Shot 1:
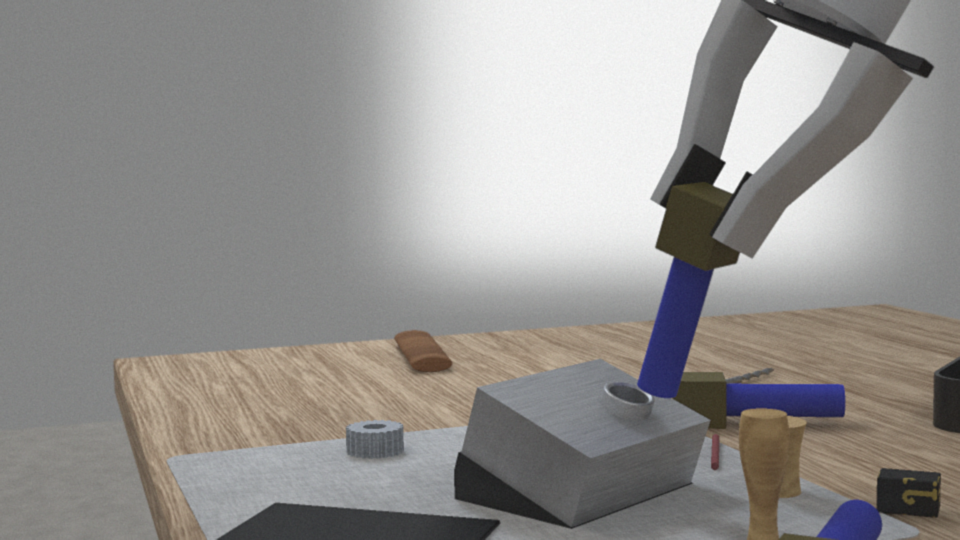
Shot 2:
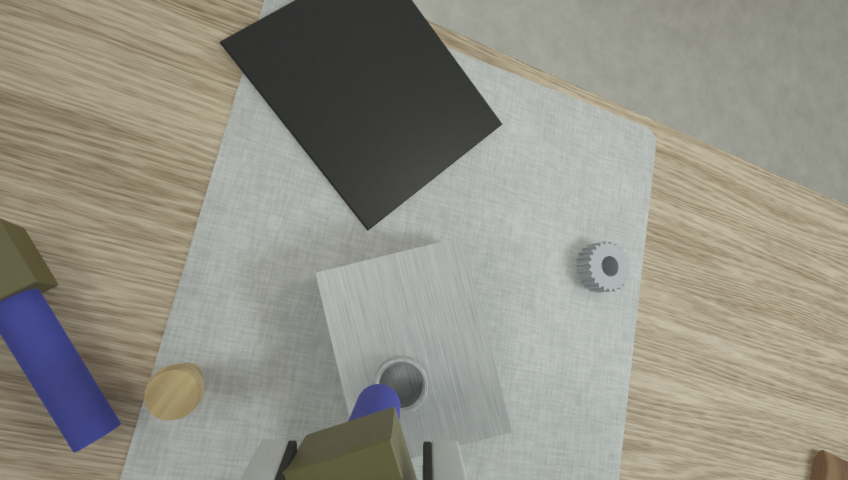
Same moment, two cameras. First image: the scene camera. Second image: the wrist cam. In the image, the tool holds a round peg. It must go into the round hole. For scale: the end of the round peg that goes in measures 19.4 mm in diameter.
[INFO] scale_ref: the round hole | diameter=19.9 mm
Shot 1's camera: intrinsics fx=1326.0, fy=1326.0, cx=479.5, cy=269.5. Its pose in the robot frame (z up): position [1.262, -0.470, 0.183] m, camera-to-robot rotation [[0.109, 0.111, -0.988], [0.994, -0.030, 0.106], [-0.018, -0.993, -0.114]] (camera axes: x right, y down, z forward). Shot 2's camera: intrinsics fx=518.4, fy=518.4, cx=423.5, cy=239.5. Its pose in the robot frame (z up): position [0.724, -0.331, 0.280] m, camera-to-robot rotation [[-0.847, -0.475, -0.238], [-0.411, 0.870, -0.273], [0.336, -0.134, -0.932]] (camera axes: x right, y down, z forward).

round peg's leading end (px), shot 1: (656, 388)
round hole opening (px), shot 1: (629, 392)
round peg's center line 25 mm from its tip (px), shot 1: (670, 341)
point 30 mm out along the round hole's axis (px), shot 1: (645, 336)
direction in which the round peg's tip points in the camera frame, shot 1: [-0.22, 0.92, 0.33]
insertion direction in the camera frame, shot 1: [-0.22, 0.92, 0.33]
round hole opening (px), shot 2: (400, 386)
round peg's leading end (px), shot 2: (378, 406)
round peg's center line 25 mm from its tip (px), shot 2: (374, 423)
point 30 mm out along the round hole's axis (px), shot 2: (399, 403)
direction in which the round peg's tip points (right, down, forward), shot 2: [-0.03, 0.06, 1.00]
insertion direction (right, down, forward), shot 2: [-0.03, 0.06, 1.00]
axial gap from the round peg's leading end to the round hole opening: 6.7 mm
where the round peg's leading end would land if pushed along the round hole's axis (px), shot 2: (379, 402)
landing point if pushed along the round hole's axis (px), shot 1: (653, 401)
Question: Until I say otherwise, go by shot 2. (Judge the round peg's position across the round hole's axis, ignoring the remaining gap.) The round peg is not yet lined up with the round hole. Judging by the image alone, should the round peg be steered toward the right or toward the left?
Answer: Toward the right
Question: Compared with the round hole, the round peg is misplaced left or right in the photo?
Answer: Left
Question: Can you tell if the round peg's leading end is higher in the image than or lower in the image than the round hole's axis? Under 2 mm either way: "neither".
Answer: lower
